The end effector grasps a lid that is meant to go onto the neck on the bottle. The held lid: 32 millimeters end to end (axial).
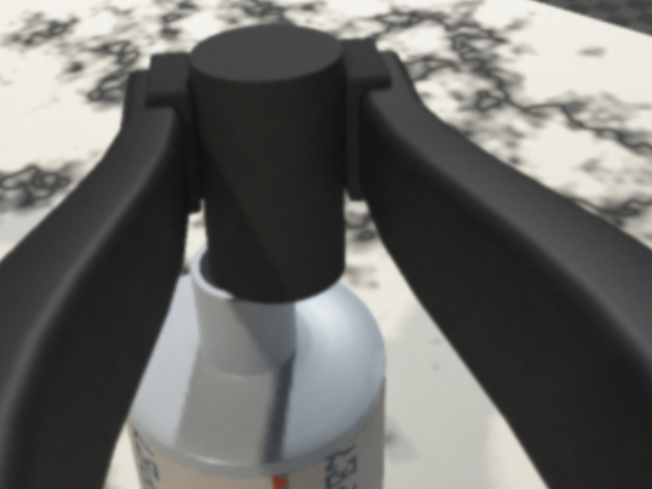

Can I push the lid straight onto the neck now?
No. Tilt the lid's top 9° towards the camera, pivoting on its bottom. Shift the lid 5 mm left and 8 mm away from the camera. Then slide it straight on.
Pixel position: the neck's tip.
(241, 263)
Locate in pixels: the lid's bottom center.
(277, 264)
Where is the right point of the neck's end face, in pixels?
(293, 258)
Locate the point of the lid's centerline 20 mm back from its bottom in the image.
(269, 136)
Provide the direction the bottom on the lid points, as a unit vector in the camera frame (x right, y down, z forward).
[0.07, 0.89, 0.45]
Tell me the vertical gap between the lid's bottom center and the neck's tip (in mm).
7
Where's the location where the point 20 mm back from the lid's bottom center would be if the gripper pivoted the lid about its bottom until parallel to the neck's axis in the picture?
(269, 148)
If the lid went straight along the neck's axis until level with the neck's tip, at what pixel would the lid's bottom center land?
(279, 300)
